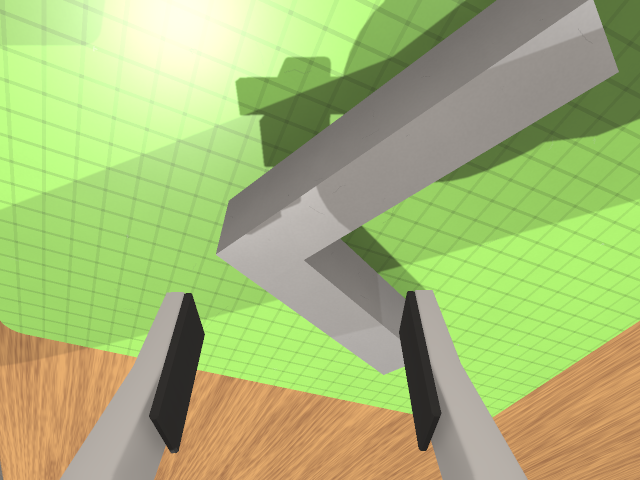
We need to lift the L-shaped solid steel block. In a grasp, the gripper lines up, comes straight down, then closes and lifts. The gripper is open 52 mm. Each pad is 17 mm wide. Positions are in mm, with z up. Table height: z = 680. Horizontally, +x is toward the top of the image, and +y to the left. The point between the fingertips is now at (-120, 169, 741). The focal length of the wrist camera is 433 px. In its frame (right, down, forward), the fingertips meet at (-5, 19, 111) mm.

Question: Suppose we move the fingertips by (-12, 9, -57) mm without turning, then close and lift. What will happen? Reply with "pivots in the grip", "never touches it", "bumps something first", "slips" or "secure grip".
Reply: secure grip

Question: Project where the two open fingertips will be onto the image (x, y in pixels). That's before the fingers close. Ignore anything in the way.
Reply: (212, 211) and (352, 210)

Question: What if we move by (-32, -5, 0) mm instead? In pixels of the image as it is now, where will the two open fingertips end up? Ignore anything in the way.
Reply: (234, 378) and (404, 376)

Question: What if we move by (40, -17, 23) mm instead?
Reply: (229, 270) and (567, 267)

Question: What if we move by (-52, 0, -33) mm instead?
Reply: (241, 328) and (372, 327)
